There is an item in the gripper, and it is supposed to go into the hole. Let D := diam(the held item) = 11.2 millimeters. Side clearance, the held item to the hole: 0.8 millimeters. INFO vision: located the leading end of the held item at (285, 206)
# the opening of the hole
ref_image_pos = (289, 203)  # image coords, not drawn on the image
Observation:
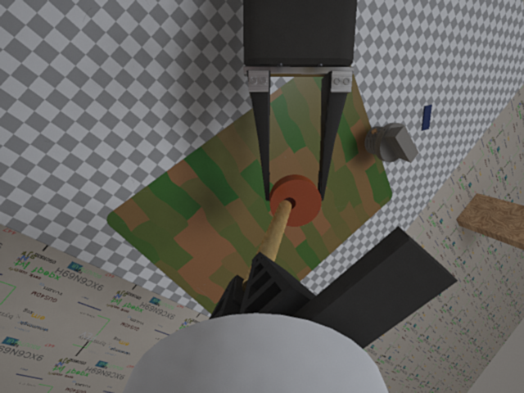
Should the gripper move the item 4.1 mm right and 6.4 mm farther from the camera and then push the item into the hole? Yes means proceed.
No. Swing the item's back end 11° right and 7° farther from the camera, pivoting on its tip. Then make that move, and guide it straight in.
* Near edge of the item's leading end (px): (283, 200)
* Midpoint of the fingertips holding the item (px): (257, 275)
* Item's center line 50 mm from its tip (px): (275, 230)
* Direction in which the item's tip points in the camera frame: [0.21, -0.31, 0.93]
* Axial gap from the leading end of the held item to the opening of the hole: 17.3 mm
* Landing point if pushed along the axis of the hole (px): (283, 198)
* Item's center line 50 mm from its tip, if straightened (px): (291, 236)
